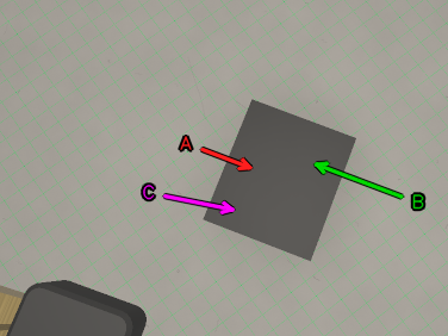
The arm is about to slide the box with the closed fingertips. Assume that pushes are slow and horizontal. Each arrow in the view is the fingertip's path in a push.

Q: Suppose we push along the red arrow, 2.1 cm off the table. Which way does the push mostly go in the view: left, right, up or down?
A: right

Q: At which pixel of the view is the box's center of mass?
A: [281, 180]

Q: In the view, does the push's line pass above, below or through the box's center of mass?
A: Through it

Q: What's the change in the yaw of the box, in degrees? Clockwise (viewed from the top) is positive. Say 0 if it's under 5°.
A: 0
